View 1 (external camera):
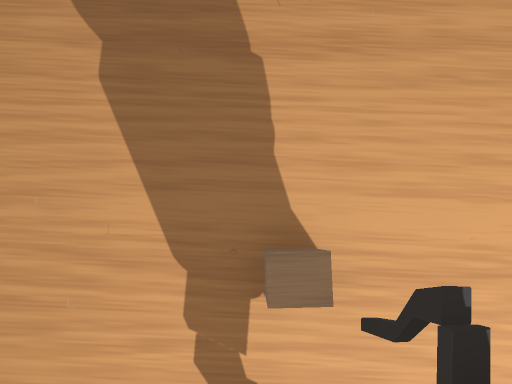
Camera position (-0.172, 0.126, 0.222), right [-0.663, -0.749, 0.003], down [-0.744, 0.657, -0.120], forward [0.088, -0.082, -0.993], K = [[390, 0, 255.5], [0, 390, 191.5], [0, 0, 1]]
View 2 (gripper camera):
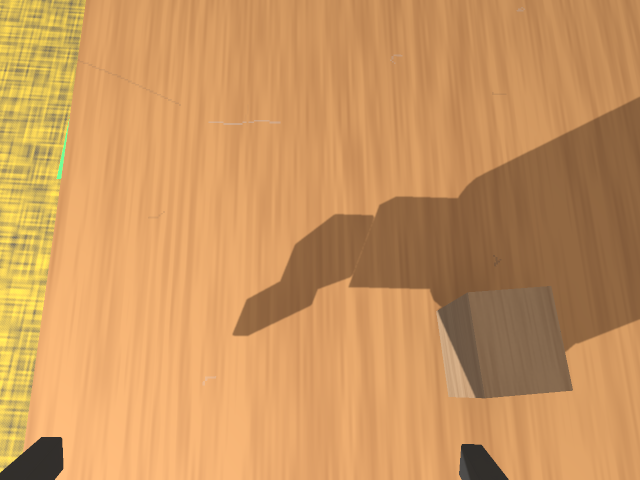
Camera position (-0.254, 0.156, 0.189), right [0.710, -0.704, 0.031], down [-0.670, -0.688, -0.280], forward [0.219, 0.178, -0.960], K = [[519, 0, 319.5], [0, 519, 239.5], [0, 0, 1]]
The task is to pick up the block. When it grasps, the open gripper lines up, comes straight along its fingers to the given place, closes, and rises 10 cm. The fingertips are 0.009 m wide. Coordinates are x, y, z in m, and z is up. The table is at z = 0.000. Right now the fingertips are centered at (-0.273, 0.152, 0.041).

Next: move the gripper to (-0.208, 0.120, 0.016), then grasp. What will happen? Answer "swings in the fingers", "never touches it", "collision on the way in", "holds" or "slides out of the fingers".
holds
